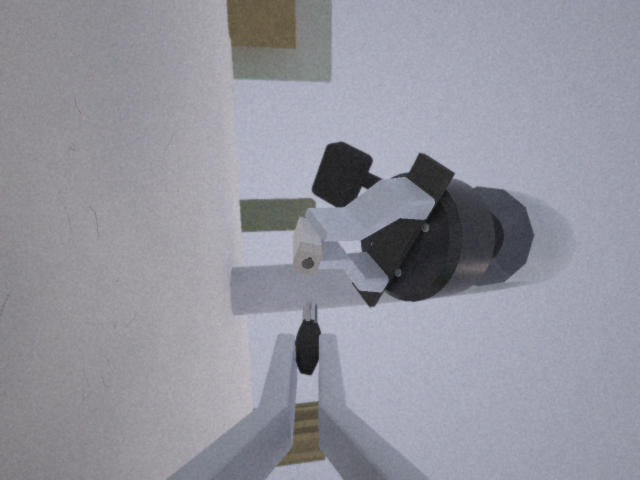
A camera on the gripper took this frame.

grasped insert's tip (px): (310, 306)
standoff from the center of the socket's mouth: 26.3 mm
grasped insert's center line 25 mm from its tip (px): (307, 364)
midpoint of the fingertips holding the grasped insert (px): (307, 357)
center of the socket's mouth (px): (307, 263)
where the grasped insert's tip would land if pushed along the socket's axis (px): (307, 263)
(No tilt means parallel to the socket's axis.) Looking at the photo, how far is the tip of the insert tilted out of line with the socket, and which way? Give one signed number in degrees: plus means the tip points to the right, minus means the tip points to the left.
5°
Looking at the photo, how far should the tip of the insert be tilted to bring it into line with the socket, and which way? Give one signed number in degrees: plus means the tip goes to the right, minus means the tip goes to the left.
-5°
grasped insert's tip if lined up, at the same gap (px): (310, 306)
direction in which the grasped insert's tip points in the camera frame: [0.02, -0.56, 0.83]
